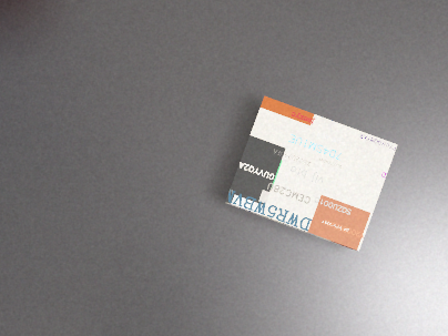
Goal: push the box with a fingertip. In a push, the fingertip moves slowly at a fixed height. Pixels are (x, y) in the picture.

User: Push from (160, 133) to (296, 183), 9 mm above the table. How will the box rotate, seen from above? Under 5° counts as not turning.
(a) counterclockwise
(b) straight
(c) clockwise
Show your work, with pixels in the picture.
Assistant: In the picture, it goes mostly right.
The center of mass is at (309, 174).
The push's line passes below the center of mass.
Pushing right, below the center of mass, turns it counterclockwise.
Answer: a
